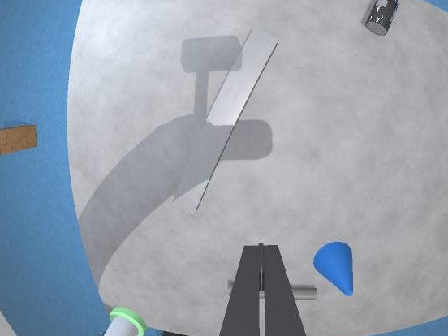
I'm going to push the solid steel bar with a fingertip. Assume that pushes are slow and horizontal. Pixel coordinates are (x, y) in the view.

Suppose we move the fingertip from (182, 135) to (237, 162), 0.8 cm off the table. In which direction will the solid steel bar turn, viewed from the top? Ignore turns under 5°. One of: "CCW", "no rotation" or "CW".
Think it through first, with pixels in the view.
In the view, it goes mostly right.
The center of mass is at (221, 123).
The push's line passes below the center of mass.
Pushing right, below the center of mass, turns it counterclockwise.
Answer: CCW
